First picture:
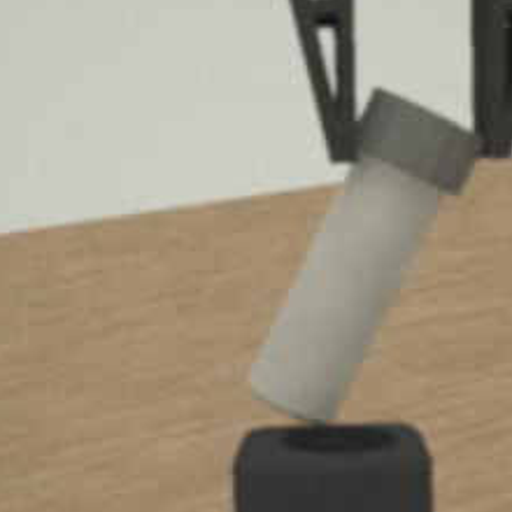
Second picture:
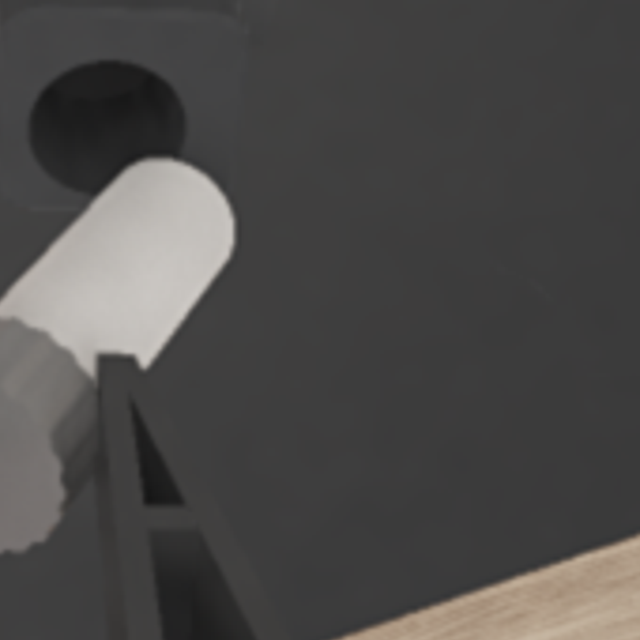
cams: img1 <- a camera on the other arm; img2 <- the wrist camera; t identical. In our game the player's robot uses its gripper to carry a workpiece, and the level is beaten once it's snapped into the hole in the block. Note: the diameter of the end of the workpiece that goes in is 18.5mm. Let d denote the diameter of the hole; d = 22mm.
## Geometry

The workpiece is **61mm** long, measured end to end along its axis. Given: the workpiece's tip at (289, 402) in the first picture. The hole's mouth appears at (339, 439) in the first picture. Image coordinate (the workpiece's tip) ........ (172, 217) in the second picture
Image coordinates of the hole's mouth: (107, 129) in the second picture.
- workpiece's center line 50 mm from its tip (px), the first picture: (403, 169)
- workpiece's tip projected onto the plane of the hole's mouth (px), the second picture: (169, 197)
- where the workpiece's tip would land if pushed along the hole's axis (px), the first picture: (290, 428)

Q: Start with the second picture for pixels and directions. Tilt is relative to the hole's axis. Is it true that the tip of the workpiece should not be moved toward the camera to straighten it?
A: No

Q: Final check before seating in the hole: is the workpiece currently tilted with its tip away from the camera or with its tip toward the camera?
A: It is tilted with its tip 11° away from the camera.
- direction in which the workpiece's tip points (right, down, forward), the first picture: [-0.43, 0.88, 0.18]
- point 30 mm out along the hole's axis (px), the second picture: (123, 258)
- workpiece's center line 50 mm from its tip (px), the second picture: (13, 406)

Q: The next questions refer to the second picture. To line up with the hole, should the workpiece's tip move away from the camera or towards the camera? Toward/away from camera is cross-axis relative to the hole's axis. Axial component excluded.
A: towards
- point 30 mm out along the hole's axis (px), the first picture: (334, 276)
